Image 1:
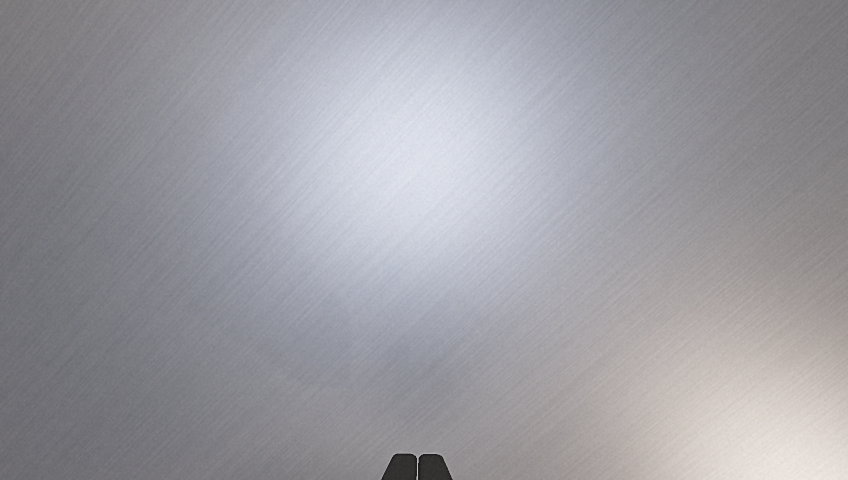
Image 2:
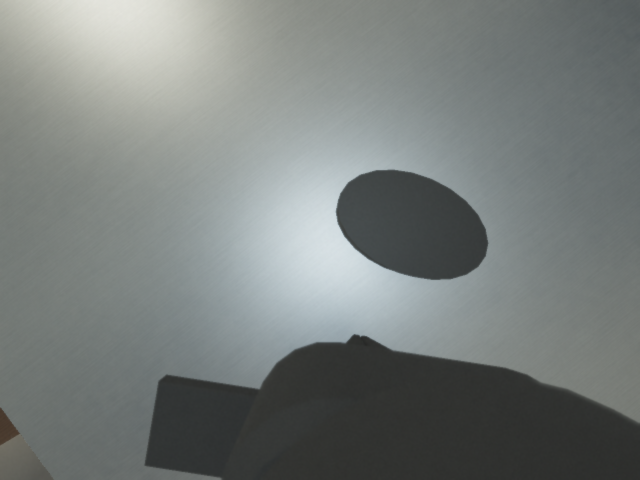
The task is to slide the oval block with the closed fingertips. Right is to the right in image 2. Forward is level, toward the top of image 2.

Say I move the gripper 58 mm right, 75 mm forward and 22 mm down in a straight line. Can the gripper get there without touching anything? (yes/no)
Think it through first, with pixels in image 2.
Path of the gripper's tip: (357, 349) to (447, 215)
Height above the table: 17 mm to -5 mm
After 41 mm, a finger hits the oval block at (420, 277).
Answer: no
